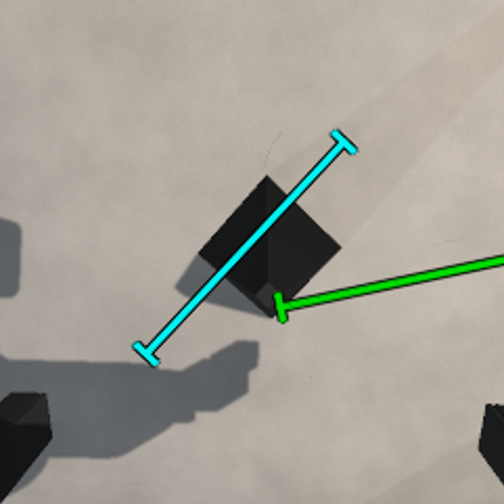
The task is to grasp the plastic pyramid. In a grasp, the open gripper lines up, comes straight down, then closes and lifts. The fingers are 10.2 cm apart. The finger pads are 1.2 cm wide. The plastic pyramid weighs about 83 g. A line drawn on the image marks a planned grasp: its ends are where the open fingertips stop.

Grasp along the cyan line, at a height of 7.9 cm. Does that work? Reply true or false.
false
